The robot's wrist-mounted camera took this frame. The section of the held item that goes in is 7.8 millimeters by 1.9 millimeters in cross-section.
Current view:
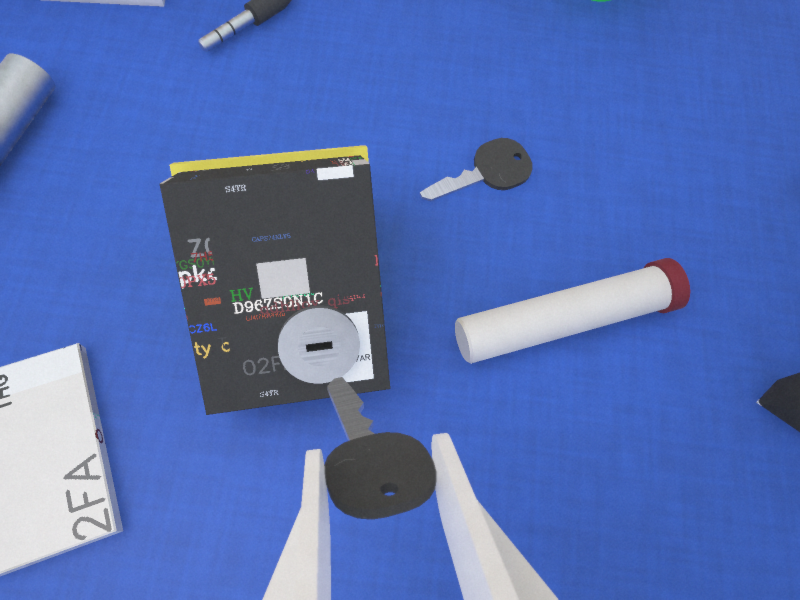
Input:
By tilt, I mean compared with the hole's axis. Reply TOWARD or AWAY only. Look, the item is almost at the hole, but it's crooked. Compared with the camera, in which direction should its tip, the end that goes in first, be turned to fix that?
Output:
AWAY

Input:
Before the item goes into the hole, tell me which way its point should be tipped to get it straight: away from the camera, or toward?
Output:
Away

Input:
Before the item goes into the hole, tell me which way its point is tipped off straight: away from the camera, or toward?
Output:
Toward

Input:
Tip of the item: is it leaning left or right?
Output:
Left.

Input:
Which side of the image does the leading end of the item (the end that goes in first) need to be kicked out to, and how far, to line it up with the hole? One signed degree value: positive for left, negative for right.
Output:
-9.2°

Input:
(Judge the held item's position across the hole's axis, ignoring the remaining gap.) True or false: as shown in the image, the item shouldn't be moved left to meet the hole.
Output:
False

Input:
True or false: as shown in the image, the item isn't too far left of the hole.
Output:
True

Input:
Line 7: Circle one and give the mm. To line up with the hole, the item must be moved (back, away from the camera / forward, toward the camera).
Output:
Forward, toward the camera, 1.9 mm
